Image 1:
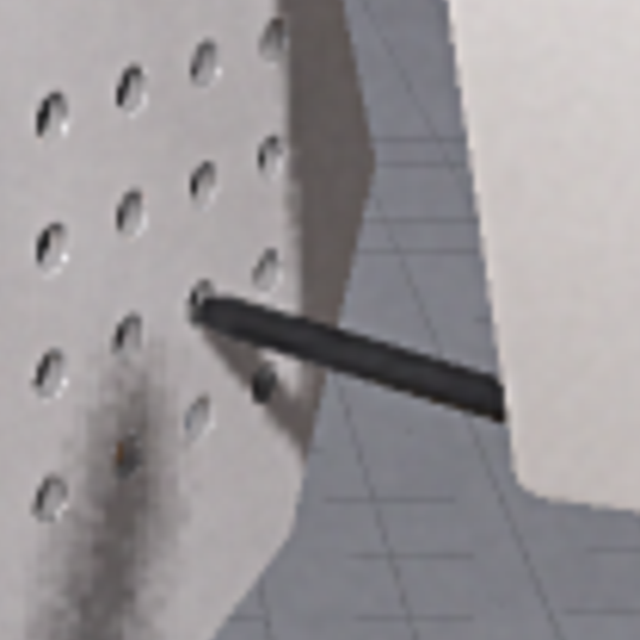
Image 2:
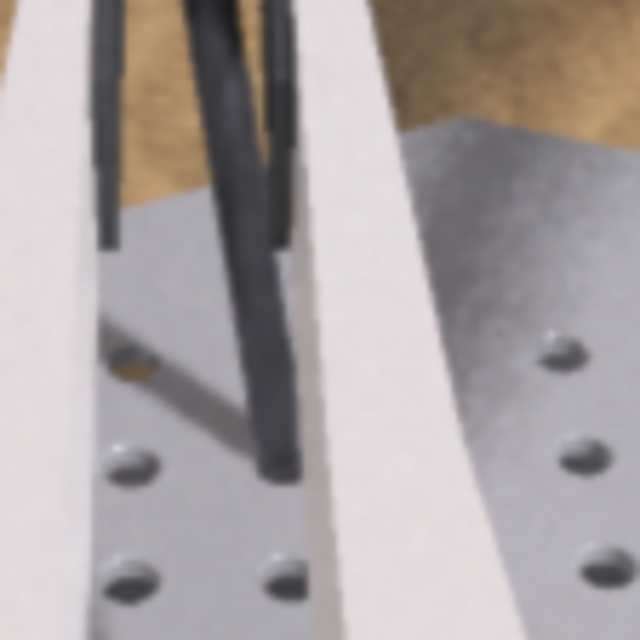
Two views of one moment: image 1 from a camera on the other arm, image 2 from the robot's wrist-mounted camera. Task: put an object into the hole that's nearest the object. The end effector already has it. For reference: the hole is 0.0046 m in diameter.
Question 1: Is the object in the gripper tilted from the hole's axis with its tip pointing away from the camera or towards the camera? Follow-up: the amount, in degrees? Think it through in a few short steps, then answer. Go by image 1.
Tip at (205, 309)
30 mm back along its center line: (478, 393)
If it were straight, that would be at (464, 374)
The difference has a component of 22.5 px away from the camera
At about 4.57 px/mm, that's 22.5 / 4.57 = 4.9 mm
Its tail end leans asin(4.9 / 30) = 9° that way, so its tip points towards the camera
=> towards, 9°
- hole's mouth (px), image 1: (201, 304)
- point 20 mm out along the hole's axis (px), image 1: (370, 346)
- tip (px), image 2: (281, 456)
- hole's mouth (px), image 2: (283, 463)
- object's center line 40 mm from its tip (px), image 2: (214, 29)
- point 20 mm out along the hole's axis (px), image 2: (287, 281)
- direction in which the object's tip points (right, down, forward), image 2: [0.12, 0.91, 0.40]
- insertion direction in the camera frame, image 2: [-0.01, 0.87, 0.50]
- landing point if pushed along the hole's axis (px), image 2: (281, 459)
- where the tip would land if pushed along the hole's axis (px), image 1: (202, 308)

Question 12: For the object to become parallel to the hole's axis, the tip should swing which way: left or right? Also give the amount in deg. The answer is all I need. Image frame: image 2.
left, 8°

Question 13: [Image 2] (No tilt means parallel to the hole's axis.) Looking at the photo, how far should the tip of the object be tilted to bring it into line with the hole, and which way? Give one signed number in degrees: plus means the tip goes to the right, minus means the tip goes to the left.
-8°
